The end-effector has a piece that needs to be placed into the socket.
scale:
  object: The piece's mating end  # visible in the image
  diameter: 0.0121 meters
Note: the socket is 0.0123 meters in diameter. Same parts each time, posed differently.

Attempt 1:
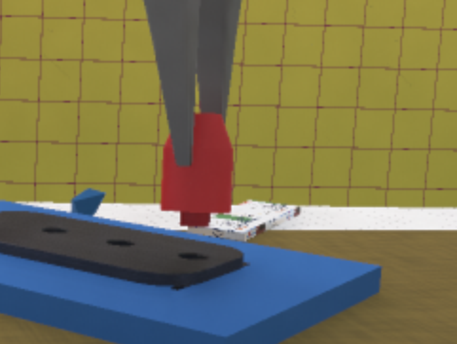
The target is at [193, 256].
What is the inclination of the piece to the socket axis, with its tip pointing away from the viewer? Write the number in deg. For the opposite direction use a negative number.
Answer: -9
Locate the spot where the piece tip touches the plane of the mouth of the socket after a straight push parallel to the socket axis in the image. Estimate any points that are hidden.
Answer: [192, 263]

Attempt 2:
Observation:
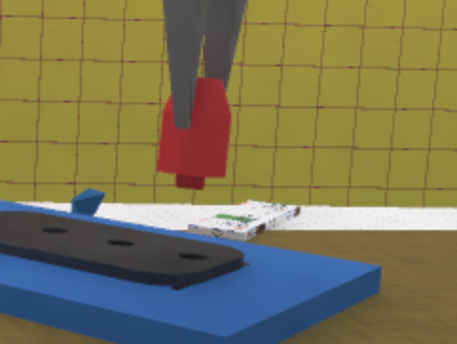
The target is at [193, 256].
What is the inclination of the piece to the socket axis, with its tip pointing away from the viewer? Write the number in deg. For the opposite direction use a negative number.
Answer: -5
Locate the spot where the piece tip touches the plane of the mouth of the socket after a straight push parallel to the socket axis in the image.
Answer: [184, 256]

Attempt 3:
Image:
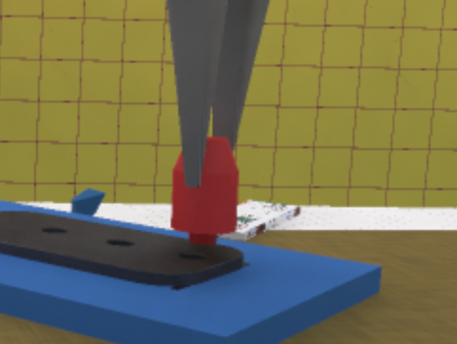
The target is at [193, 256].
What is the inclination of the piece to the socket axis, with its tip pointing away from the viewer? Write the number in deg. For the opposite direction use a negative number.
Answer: -1
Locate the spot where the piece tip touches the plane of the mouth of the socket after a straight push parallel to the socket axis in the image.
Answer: [202, 247]

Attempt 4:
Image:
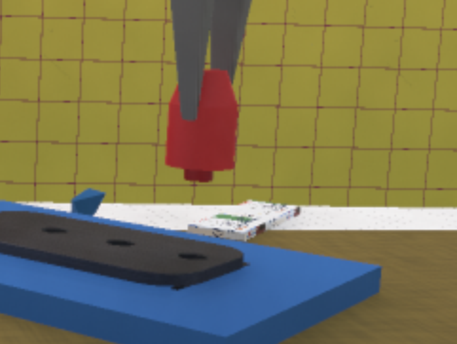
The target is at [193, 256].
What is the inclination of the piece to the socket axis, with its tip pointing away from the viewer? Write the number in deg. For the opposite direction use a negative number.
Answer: 0
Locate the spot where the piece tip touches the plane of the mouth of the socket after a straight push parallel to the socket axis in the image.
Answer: [192, 256]

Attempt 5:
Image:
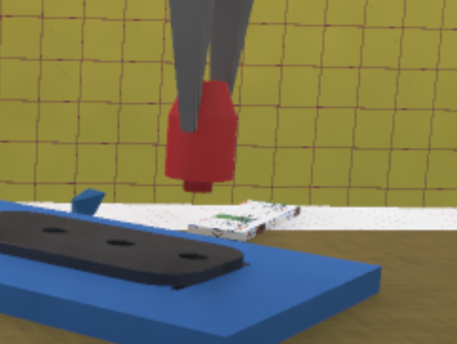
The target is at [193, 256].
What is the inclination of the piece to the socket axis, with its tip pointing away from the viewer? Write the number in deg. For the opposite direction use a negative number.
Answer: 0
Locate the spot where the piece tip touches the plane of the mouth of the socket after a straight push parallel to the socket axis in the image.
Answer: [193, 256]

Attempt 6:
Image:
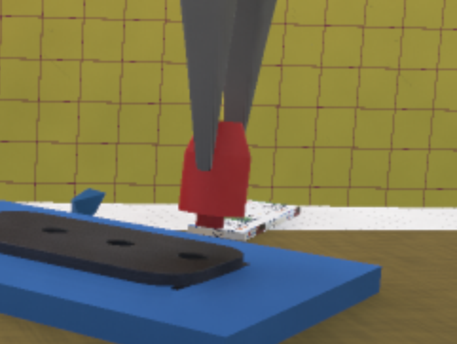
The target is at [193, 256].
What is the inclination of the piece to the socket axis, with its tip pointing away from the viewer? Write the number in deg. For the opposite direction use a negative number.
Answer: -6
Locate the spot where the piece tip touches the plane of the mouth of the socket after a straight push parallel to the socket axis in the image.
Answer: [207, 250]
